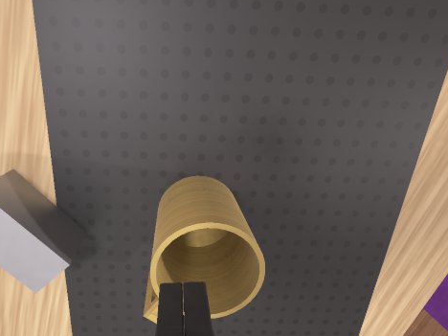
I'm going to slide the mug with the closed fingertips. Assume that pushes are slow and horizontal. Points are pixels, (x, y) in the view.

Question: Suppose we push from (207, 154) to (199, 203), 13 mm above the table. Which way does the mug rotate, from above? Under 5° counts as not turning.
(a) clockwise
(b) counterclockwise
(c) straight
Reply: c

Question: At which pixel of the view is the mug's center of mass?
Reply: (196, 240)
